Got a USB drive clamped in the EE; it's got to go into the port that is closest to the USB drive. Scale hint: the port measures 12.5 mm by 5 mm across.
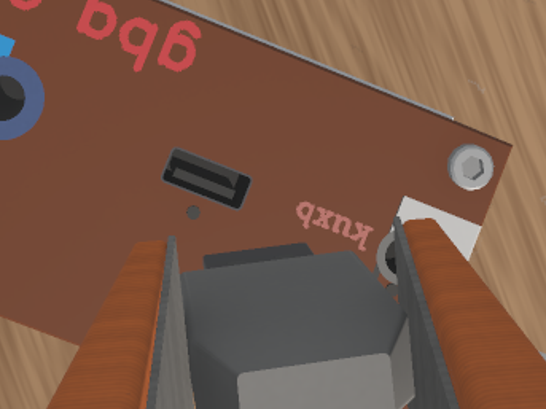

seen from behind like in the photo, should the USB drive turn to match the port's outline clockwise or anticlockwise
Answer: clockwise
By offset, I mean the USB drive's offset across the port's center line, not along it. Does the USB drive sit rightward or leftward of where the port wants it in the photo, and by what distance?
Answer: Rightward, 2.6 mm
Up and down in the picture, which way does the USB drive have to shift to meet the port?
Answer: Up
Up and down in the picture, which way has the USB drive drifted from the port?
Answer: Down
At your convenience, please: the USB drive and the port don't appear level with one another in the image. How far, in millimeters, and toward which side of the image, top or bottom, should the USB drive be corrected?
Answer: Toward the top, 3.2 mm
